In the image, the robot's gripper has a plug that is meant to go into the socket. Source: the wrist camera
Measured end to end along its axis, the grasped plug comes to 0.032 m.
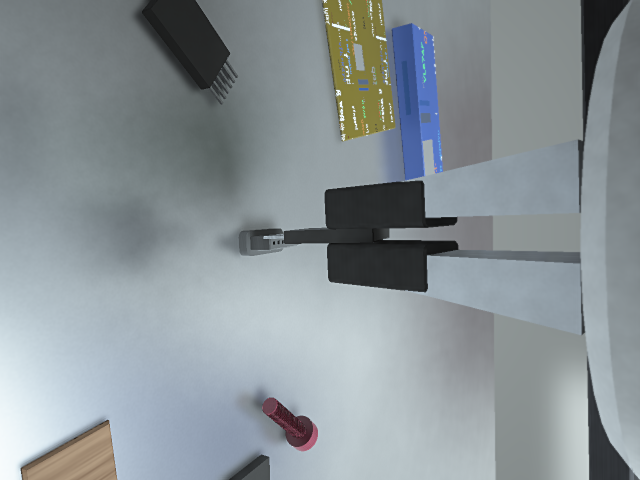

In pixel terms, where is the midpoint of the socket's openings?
(285, 241)
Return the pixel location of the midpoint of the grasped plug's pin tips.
(275, 236)
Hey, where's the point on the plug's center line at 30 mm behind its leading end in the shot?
(374, 233)
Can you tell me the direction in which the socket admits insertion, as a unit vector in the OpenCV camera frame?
[-0.87, 0.01, 0.50]
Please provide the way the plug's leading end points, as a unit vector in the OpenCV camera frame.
[-0.91, 0.02, 0.41]
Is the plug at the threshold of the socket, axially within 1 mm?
no
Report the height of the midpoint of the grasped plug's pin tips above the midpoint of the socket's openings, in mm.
8.3 mm
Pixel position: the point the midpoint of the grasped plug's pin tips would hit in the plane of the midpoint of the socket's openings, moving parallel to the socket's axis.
(252, 236)
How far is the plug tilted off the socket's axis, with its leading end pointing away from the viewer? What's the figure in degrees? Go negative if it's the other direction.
-6.1
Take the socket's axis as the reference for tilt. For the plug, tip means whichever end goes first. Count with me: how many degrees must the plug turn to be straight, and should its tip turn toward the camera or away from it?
6.1 degrees, away from the camera.
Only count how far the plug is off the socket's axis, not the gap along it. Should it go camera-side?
No.
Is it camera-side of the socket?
Yes.
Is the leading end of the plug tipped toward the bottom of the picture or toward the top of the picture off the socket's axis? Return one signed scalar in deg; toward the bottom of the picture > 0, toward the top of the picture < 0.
0.7
